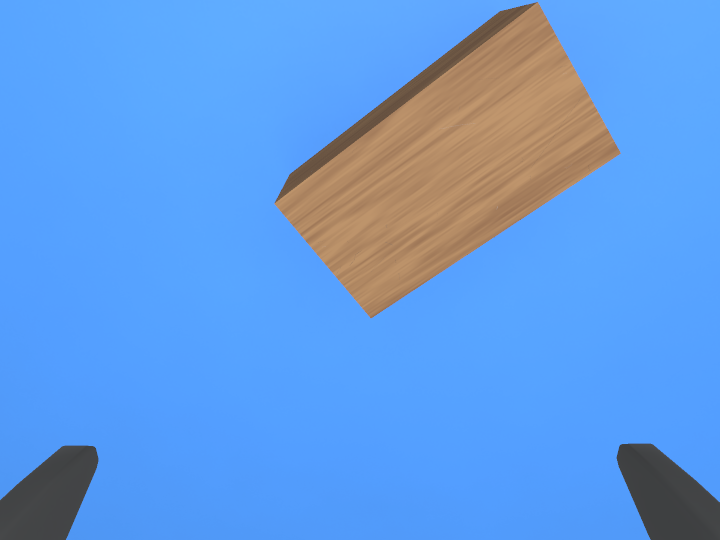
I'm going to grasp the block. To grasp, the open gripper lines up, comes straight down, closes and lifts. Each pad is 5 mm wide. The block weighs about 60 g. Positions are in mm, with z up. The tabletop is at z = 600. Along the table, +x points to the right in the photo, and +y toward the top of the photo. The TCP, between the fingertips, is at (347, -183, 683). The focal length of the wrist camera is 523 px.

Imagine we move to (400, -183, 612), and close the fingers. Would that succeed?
No.
